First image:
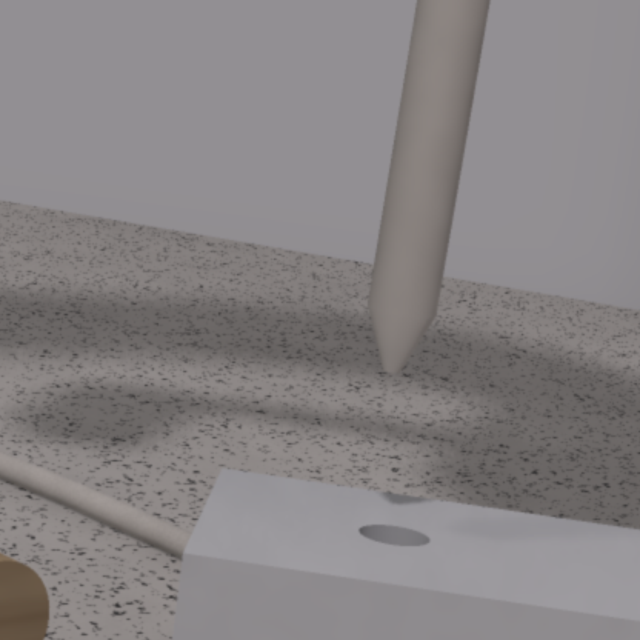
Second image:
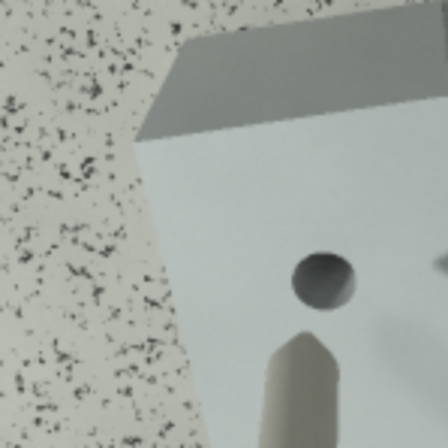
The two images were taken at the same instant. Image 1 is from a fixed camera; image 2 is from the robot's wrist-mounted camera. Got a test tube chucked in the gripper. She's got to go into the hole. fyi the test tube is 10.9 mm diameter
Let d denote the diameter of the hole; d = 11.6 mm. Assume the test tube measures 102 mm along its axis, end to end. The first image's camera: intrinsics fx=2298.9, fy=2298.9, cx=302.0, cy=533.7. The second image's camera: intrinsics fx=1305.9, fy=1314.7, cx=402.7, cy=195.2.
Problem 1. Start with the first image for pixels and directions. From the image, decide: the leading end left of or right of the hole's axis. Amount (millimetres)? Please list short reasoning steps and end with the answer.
Leading end at (391, 371), hole at (394, 535)
Gap along the axis ≈ 26.6 mm
Pushed straight in, it lands at (368, 532)
Its miss has a component of 26.5 px left
Scale that way ≈ 6.23 px/mm
Offset = 26.5 / 6.23 = 4.3 mm
Answer: 4.3 mm left

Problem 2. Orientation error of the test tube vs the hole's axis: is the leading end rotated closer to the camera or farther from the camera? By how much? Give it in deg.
2° closer

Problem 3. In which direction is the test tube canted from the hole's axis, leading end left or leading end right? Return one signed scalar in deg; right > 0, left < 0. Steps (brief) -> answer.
Leading end at (391, 371)
50 mm back along its center line: (445, 50)
If it were straight, that would be at (438, 49)
The difference has a component of 6.6 px right
At about 6.59 px/mm, that's 6.6 / 6.59 = 1.0 mm
Its back end leans asin(1.0 / 50) = 1° that way, so its leading end points left
Answer: -1
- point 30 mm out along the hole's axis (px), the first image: (421, 353)
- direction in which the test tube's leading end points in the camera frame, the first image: [-0.15, 0.96, 0.24]
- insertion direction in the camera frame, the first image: [-0.13, 0.95, 0.27]
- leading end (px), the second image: (305, 338)
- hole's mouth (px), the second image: (324, 281)
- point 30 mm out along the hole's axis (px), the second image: (313, 372)
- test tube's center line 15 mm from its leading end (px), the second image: (301, 391)
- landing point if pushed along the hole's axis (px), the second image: (316, 261)
